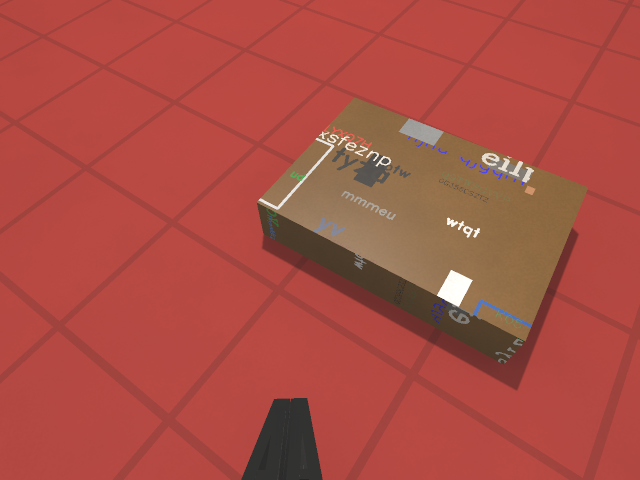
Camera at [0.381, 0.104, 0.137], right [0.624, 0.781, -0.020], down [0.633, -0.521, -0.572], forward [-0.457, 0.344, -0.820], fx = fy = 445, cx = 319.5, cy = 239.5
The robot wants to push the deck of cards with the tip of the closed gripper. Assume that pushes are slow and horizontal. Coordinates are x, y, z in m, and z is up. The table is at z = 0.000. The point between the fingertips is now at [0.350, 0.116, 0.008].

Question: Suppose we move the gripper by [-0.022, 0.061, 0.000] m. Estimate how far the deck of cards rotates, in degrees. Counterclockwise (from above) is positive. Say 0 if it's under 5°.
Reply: 0

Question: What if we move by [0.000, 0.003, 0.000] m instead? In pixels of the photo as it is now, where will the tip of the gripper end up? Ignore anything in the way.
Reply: [299, 403]
